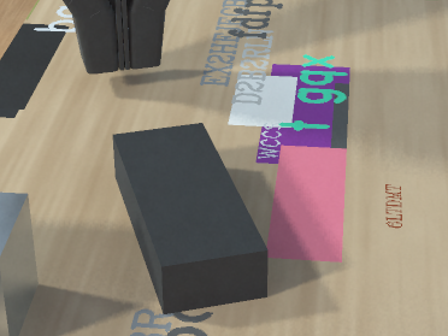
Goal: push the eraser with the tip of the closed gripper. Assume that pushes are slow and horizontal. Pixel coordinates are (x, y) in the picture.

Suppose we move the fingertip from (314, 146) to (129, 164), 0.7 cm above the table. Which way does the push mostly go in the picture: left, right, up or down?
left

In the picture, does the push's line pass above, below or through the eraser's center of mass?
Above it

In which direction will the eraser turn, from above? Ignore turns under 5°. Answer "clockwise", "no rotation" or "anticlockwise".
anticlockwise
